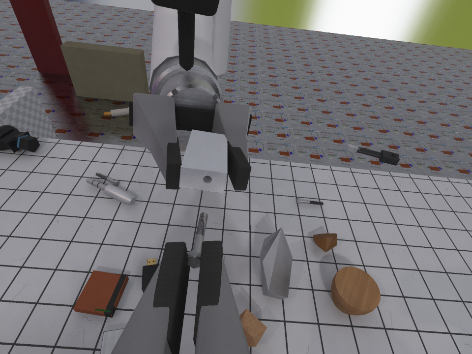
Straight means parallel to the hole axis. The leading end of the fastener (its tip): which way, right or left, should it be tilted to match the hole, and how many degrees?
Left, 3°

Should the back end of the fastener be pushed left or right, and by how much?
Right, 3°

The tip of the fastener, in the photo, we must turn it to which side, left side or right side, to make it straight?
left

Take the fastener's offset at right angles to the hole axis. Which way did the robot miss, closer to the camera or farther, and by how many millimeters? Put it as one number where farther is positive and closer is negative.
+6.4 mm

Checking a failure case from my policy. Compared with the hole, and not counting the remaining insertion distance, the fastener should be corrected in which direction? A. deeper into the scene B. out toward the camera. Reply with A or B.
B

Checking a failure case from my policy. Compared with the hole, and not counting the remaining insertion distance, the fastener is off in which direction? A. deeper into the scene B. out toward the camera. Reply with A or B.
A

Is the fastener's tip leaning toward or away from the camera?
It's leaning away from the camera.

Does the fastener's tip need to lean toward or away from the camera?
It needs to lean toward the camera.
